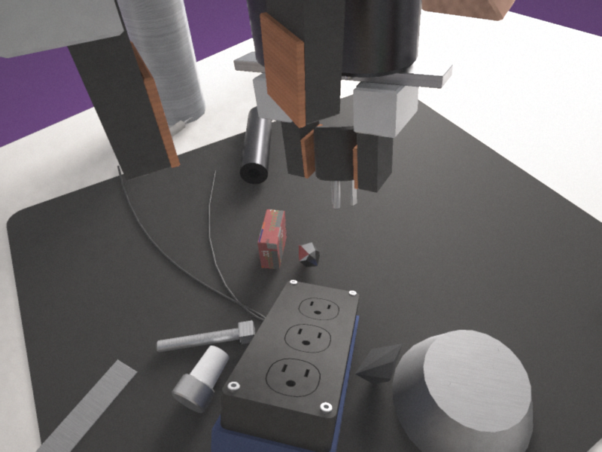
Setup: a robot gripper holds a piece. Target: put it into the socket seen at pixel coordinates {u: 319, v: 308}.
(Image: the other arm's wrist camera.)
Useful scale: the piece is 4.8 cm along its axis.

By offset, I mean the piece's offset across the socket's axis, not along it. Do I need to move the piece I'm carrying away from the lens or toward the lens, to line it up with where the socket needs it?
I need to move it away from the lens.

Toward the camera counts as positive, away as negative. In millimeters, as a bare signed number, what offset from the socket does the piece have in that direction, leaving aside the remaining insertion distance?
14

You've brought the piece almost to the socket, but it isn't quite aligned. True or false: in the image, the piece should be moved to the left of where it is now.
True

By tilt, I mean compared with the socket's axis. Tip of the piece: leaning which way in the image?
Right
